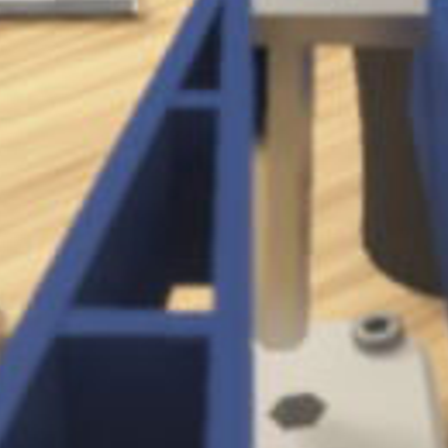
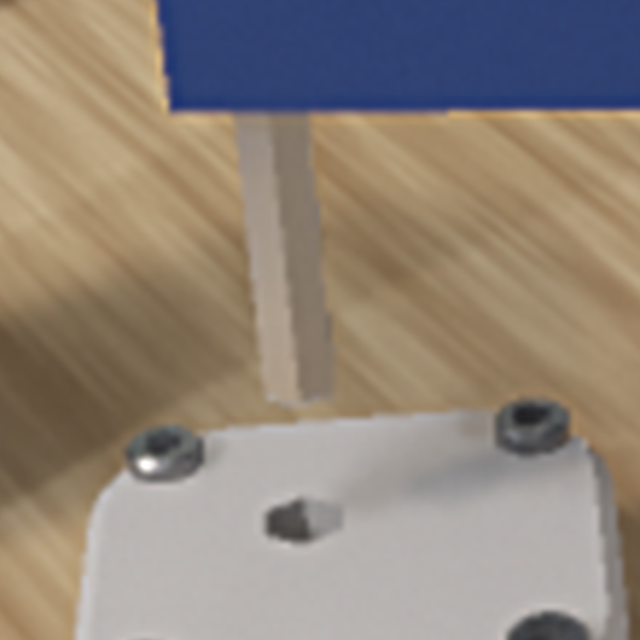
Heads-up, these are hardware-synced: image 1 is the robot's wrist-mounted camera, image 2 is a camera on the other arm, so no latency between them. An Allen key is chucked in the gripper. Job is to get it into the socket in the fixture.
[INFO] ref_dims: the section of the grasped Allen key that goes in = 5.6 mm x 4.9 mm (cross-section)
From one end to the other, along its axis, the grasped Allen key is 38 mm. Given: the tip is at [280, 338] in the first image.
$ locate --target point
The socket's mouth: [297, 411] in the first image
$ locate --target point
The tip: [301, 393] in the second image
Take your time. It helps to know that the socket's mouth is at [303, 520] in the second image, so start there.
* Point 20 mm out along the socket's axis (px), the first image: [264, 255]
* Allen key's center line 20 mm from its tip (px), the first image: [282, 164]
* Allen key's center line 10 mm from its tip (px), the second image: [286, 254]
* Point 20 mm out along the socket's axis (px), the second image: [272, 272]
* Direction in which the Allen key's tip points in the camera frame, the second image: [0.08, 0.88, 0.47]
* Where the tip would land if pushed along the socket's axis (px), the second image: [317, 520]
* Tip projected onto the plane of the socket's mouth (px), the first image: [296, 417]
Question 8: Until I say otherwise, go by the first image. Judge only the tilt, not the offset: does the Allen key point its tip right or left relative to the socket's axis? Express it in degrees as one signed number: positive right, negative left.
-10
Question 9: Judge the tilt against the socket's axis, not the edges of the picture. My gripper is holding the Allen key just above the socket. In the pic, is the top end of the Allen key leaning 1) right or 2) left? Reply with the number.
1
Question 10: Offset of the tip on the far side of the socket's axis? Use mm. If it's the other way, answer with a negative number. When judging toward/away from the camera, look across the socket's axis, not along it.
-0.9
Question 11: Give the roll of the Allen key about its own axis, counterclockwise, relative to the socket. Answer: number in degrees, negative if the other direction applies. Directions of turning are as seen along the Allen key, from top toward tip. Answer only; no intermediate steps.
0
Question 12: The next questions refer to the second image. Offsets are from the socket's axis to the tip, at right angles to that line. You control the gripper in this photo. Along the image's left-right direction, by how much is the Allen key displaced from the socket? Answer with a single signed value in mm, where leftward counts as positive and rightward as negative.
-1.0 mm
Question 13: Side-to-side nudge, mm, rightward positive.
-1.0 mm
